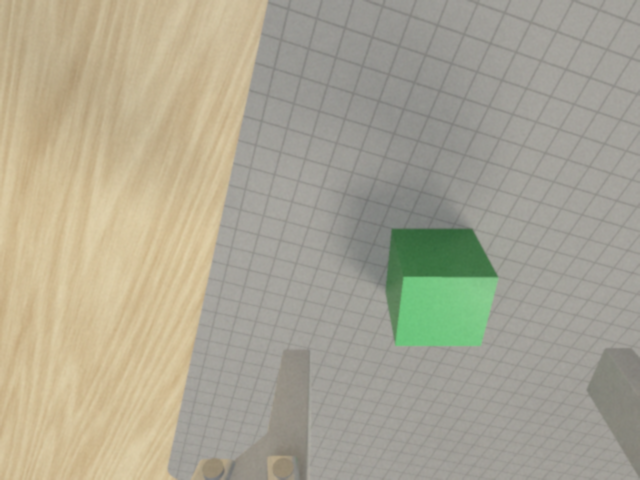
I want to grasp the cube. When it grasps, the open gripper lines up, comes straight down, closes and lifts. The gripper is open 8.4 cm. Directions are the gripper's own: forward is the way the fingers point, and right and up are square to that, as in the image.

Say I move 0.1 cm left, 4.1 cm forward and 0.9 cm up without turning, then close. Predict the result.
It's held firmly, and lifts cleanly.

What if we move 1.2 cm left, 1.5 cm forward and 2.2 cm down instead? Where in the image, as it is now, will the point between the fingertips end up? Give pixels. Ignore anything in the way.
(399, 382)

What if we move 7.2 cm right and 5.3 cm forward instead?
(604, 265)
